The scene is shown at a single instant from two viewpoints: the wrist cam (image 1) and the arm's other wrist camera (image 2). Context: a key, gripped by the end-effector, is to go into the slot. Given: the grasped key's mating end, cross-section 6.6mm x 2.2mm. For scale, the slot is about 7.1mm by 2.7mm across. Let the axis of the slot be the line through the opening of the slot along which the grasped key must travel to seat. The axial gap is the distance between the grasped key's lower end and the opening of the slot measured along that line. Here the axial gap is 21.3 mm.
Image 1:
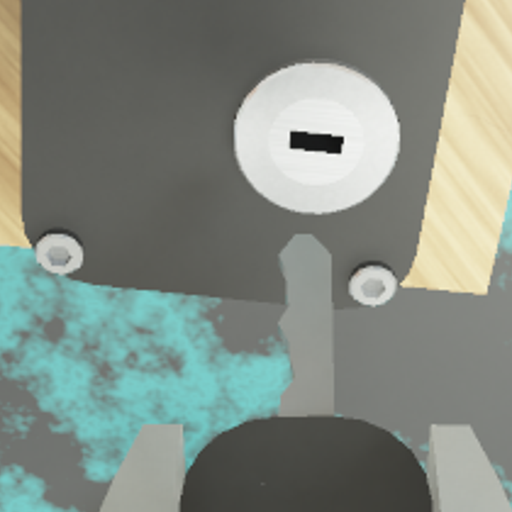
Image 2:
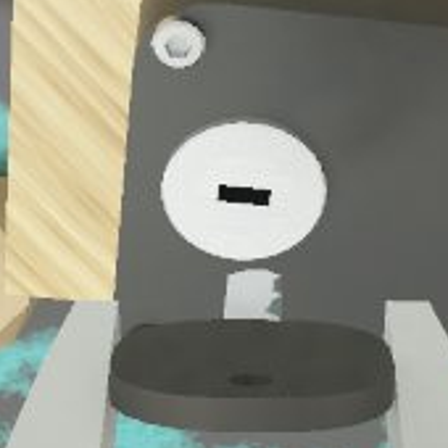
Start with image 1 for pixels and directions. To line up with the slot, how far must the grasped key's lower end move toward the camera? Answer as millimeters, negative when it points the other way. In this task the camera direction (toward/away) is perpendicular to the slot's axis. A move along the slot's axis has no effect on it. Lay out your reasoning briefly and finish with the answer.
Image 1: tip at (303, 239), slot at (316, 142)
Image 2: tip at (256, 278), slot at (244, 195)
Let g be the gap along the axis, d the offset away from image 1's camera, and s the offset to the right in image 1
s ≈ -1.6 mm
In image 1 it looks 11.5 mm out along the axis: 0.45 g + 0.89 d + 0.01 s = 11.5
In image 2 it looks 10.1 mm out along the axis: 0.56 g - 0.83 d + 0.01 s = 10.1
Solving: g = 21.3 mm, d = 2.2 mm
=> 2.2

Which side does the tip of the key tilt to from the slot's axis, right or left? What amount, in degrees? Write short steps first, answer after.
Tip at (303, 239)
30 mm back along its center line: (305, 459)
If it were straight, that would be at (302, 386)
The difference has a component of 2.8 px right
At about 9.22 px/mm, that's 2.8 / 9.22 = 0.3 mm
Its tail end leans asin(0.3 / 30) = 1° that way, so its tip points left
=> Left, 1°

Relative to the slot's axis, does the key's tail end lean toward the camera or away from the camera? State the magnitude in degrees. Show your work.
If it were straight, the key would be seen about 31° from end-on
It's seen about 54° from end-on
Its tail end leans 54 - 31 = 23° away from the camera, so its tip points toward the camera
=> Away, 23°
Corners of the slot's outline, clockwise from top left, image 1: (290, 130), (344, 135), (341, 154), (288, 148)
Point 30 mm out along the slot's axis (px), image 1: (317, 262)
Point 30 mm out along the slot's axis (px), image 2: (242, 337)
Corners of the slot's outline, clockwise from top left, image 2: (218, 184), (271, 189), (269, 206), (216, 201)
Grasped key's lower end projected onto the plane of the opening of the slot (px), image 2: (256, 181)
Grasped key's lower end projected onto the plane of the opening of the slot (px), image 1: (304, 157)

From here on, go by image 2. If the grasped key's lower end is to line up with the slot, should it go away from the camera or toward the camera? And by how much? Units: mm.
Away, 2.2 mm

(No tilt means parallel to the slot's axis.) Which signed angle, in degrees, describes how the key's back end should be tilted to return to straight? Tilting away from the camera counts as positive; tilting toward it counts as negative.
+24°

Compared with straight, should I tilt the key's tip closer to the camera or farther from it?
Closer to the camera.
